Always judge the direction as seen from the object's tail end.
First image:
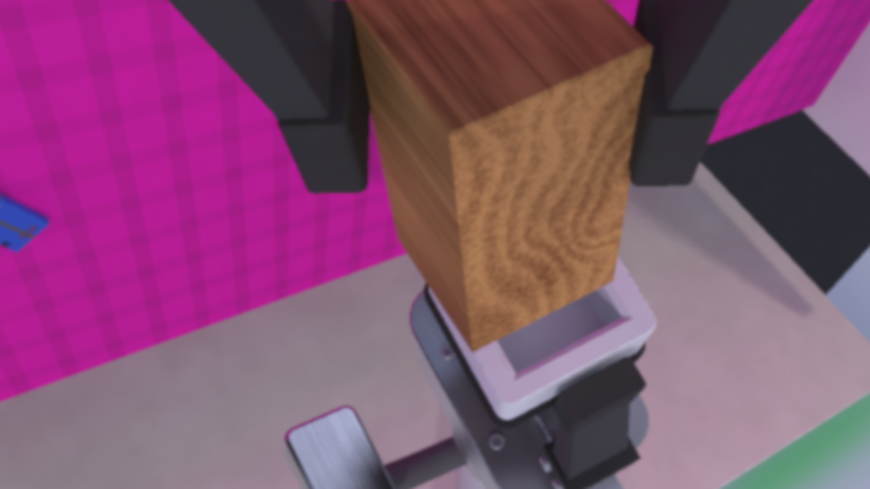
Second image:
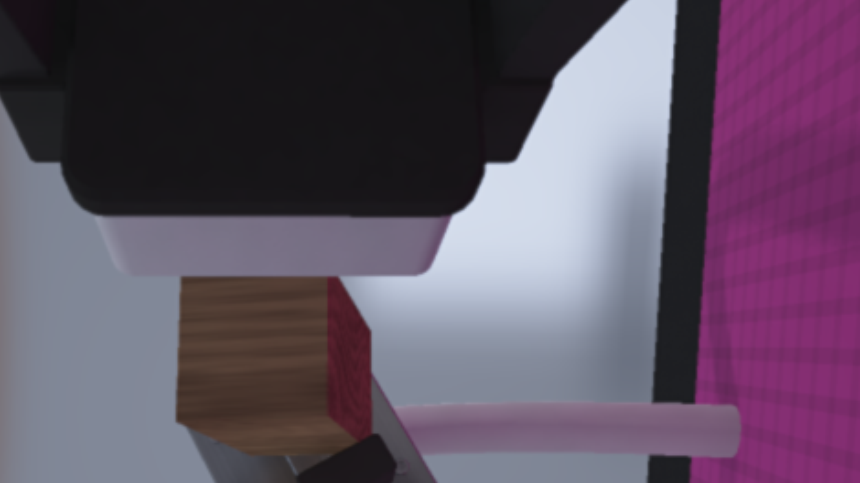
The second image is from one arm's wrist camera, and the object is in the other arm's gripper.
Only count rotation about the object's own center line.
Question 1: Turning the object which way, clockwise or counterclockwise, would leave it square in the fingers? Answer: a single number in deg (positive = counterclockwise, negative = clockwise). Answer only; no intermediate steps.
-29.3

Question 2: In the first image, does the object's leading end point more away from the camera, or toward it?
Away
